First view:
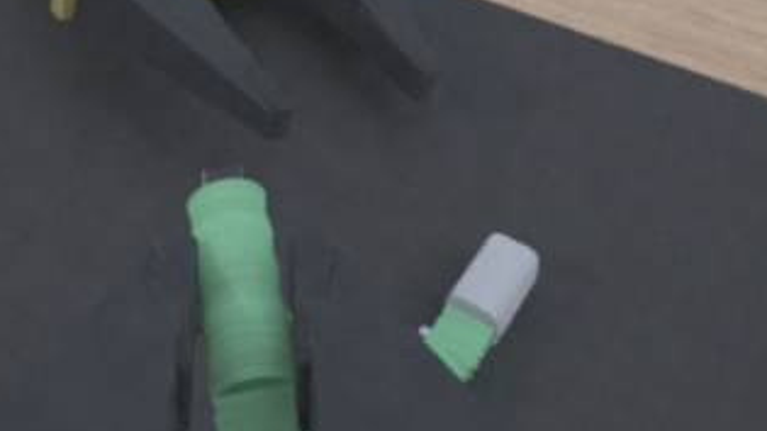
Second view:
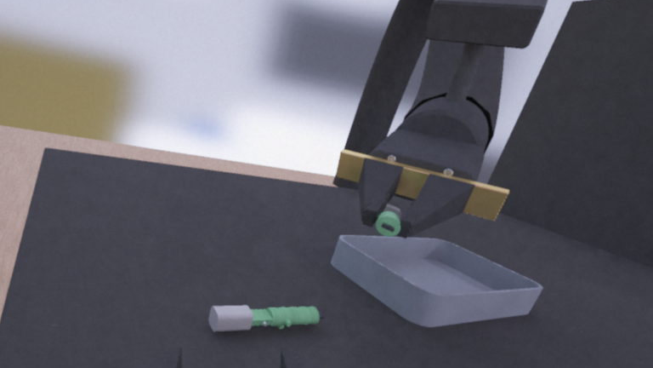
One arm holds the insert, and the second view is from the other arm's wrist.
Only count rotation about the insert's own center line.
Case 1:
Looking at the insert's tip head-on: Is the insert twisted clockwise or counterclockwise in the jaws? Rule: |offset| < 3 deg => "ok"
Clockwise
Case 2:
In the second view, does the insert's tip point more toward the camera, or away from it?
Toward
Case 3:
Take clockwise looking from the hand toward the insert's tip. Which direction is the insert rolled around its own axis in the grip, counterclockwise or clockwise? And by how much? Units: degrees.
Counterclockwise, 7.4 deg
